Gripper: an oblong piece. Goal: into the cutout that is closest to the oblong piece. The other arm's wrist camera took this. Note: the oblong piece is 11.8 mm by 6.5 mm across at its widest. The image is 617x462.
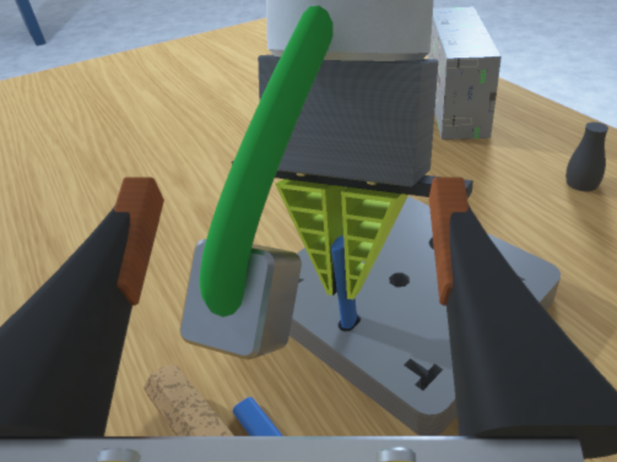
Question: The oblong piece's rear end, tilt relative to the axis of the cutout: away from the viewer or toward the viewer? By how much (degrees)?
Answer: 3° away
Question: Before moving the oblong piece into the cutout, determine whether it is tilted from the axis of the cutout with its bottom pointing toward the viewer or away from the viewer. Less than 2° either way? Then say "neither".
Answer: toward
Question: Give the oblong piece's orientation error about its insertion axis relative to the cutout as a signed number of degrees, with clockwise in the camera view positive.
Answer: -23°
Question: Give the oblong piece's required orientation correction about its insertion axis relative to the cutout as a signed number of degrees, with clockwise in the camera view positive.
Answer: 23°
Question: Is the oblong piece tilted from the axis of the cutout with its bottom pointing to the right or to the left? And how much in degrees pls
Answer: 2° right
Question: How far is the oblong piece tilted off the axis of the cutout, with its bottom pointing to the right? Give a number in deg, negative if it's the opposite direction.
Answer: 2
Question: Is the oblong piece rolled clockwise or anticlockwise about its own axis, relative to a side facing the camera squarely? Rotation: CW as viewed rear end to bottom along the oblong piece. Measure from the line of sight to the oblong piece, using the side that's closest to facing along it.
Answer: clockwise
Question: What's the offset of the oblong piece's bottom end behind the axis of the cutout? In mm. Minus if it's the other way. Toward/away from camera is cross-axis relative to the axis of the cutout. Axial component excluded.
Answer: 0.0
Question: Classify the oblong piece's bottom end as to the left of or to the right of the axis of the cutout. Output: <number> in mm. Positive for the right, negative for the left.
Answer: 0.0
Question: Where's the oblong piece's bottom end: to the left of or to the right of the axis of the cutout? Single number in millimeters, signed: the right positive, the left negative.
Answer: 0.0
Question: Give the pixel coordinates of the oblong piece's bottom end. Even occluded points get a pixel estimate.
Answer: [349, 321]
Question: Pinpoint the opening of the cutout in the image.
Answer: [349, 322]
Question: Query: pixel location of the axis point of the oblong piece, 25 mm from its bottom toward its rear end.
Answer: [345, 286]
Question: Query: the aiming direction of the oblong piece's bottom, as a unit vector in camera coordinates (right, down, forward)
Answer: [0.08, 0.81, 0.57]
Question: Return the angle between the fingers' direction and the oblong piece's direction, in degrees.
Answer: 17
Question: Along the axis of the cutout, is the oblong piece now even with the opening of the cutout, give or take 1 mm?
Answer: yes
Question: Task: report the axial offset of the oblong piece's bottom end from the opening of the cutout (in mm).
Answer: 0.4
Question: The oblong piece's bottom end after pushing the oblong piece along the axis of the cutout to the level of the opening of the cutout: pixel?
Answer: [349, 322]
